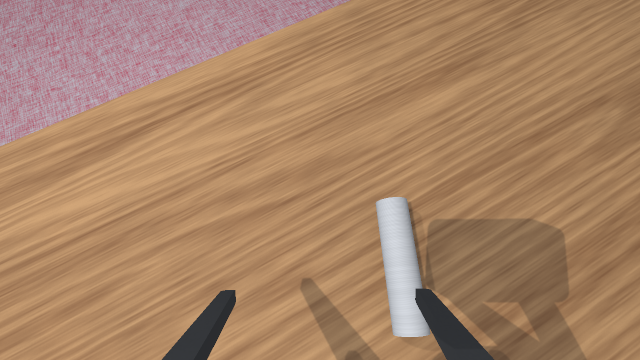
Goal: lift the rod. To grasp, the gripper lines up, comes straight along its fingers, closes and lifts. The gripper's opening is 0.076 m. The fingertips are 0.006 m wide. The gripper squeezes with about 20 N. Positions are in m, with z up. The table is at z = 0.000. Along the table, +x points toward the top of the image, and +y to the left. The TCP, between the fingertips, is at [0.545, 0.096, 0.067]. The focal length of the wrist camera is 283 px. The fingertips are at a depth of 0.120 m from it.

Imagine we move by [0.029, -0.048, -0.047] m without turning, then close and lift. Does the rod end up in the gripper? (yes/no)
no

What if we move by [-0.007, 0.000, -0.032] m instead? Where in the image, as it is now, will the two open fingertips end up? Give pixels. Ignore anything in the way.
[252, 308] and [398, 306]

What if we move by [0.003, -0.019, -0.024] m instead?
[288, 287] and [438, 286]

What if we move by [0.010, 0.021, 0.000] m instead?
[190, 269] and [363, 268]

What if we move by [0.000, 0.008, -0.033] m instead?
[238, 294] and [381, 293]

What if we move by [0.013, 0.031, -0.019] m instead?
[188, 266] and [338, 265]

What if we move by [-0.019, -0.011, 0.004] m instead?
[256, 349] and [454, 348]

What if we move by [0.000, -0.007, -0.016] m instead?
[259, 294] and [419, 293]

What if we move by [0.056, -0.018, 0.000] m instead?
[284, 173] and [439, 171]
